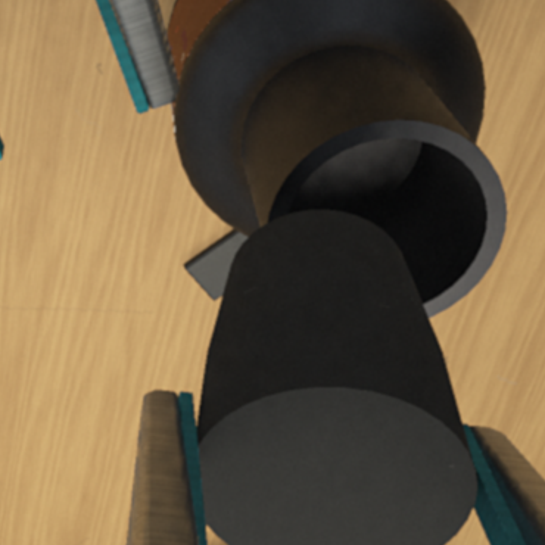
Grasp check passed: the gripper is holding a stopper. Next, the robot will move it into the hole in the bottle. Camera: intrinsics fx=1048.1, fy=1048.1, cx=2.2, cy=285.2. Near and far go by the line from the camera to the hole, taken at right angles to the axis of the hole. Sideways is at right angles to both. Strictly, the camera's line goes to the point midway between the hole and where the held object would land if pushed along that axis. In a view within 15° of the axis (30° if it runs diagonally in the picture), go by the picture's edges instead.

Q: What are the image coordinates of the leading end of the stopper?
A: (315, 281)

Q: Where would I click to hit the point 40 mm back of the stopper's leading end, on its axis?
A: (326, 459)

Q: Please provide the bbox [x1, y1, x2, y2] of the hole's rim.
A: [284, 138, 486, 315]

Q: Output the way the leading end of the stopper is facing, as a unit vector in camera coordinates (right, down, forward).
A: [0.20, -0.60, 0.78]

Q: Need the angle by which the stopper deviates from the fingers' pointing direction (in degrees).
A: 10.5°

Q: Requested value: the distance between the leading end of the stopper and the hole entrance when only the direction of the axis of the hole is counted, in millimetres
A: 18.7 mm

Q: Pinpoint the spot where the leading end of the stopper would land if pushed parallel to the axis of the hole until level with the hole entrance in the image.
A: (299, 232)

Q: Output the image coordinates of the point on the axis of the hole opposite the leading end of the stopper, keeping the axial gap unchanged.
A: (409, 279)

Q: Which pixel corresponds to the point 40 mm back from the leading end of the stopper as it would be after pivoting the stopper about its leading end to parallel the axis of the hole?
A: (364, 426)

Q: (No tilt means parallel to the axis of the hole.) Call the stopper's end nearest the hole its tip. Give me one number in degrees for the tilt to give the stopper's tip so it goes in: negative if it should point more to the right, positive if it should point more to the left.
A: +9.1°

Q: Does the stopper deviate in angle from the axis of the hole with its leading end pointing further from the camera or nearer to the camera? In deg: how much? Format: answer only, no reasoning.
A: nearer, 5.4°

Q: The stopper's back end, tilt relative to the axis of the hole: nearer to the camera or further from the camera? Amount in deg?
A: further, 5.4°

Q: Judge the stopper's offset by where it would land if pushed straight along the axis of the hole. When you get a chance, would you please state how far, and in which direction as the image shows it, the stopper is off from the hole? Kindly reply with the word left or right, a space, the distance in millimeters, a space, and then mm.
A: left 13.4 mm

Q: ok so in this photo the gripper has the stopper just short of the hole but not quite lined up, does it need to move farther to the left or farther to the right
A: farther to the right

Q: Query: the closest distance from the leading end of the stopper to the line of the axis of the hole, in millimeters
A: 14.6 mm
